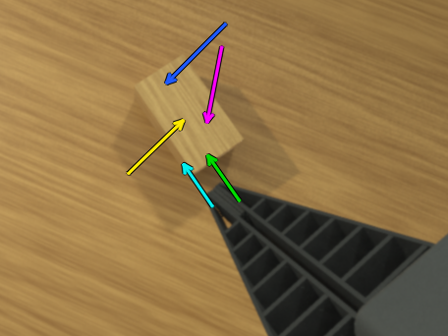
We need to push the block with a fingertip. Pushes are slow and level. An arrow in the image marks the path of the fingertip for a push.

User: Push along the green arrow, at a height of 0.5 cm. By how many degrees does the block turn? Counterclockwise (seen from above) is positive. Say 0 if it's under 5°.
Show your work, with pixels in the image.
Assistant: The push goes from (239, 200) to (208, 155).
In the image, it goes mostly up.
The center of mass is at (185, 117). Projected to the push's height, it's at (184, 121).
The push's line passes through the center of mass.
Pushing up, through the center of mass, slides it with almost no turn.
Answer: 0
